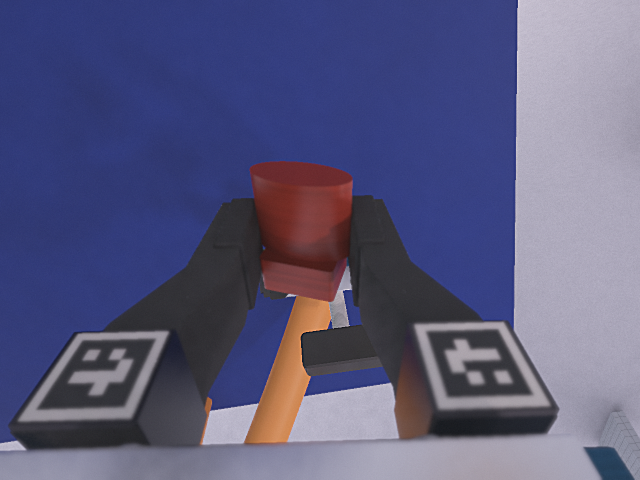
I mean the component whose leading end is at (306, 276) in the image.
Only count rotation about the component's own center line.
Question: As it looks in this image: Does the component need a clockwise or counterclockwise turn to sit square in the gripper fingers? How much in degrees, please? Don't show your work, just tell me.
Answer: counterclockwise, 17 degrees
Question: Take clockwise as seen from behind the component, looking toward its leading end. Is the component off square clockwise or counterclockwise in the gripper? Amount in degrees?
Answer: clockwise, 17 degrees
